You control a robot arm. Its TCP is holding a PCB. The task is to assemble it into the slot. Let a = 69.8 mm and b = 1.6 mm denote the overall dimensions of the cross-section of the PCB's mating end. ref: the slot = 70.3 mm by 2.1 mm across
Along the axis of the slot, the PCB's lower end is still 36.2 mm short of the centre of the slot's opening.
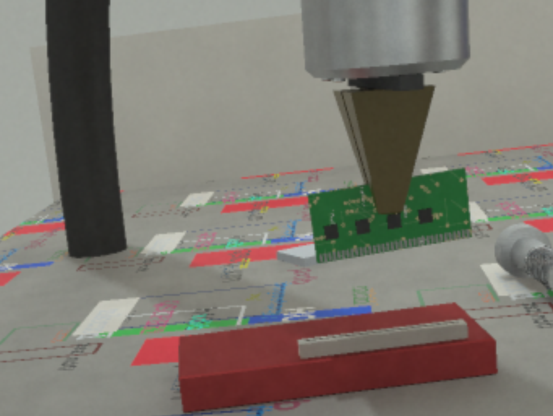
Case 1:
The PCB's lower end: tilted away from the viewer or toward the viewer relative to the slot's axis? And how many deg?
away, 2°
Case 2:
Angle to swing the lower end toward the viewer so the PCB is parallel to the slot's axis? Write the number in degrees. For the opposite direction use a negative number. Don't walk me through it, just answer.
+2
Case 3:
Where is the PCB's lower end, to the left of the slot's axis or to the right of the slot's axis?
right
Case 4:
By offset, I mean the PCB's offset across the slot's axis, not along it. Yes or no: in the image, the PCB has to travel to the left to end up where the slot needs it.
Yes
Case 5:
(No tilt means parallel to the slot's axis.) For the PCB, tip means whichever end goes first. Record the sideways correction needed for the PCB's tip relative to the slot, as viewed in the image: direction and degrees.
Left, 2°
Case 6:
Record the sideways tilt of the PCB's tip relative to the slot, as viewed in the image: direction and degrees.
Right, 2°
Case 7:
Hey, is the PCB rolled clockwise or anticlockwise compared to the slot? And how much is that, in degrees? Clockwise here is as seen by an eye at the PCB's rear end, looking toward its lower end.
anticlockwise, 1°
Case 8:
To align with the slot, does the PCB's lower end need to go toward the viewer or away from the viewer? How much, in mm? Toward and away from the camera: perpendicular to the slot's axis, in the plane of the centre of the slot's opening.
Hard to tell from this view: somewhere between 4.0 mm toward and 8.0 mm away. A closer look or another angle would help.
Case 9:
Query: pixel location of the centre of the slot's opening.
(381, 331)
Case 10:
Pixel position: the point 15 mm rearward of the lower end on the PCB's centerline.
(390, 217)
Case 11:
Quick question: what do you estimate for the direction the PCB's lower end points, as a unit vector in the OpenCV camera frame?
[0.16, 0.95, 0.28]
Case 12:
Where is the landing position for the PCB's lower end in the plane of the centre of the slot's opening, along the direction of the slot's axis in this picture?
(400, 328)
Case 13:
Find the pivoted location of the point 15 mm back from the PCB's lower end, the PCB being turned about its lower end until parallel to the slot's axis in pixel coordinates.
(391, 216)
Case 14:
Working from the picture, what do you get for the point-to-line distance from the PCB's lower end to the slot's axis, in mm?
8.7 mm
